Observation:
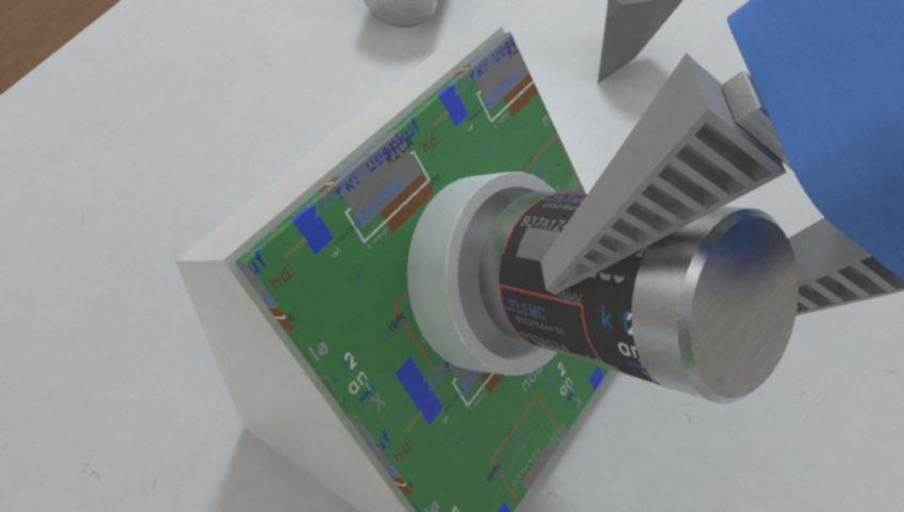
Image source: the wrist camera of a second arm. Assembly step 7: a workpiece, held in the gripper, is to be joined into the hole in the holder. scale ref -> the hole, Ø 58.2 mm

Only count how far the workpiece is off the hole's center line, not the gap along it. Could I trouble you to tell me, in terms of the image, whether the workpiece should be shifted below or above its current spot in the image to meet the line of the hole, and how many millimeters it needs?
Below, 2.6 mm
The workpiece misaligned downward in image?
No
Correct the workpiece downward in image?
Yes
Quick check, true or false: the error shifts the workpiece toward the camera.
False
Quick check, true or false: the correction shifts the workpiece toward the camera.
True
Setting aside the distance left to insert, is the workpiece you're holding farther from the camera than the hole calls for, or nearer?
Farther
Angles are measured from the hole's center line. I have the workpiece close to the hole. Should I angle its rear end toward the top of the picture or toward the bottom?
Top
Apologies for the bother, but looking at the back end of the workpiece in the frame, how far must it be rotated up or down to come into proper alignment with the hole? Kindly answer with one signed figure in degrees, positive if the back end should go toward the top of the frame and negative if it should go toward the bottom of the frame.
+8°
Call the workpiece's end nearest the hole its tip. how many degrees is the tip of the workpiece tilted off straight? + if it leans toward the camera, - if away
-6°
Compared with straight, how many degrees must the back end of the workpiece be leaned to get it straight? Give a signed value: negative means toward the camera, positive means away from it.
+6°
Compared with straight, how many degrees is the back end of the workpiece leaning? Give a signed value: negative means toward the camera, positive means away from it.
-6°
